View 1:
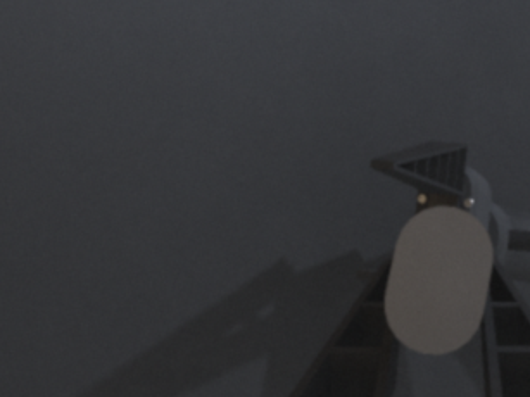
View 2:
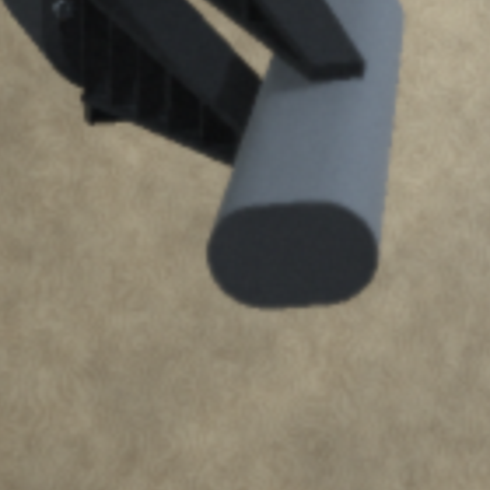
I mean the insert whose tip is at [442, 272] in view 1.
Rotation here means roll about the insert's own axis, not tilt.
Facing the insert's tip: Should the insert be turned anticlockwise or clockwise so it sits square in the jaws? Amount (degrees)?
11.6° clockwise
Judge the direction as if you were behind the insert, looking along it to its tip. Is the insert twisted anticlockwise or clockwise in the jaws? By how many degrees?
11.6° clockwise
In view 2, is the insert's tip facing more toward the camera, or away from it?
toward
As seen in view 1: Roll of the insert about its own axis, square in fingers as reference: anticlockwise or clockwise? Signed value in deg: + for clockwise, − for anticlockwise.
11.6
